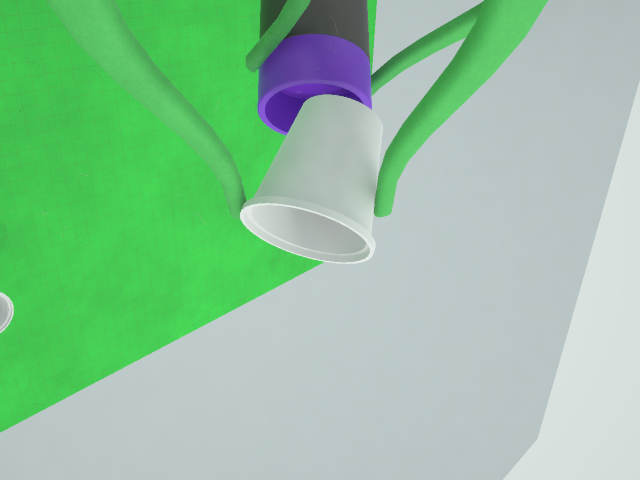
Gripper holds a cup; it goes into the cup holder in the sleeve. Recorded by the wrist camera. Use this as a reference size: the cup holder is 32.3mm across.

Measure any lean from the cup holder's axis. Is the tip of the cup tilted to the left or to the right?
The tip is tilted to the right.
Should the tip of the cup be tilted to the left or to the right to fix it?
The tip should be tilted to the left.
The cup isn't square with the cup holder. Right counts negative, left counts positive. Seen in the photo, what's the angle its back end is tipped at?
16°
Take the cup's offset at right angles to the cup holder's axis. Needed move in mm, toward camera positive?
-16.3 mm
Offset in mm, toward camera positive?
16.3 mm
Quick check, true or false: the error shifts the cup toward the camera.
True
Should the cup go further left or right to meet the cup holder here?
left
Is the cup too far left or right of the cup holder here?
right
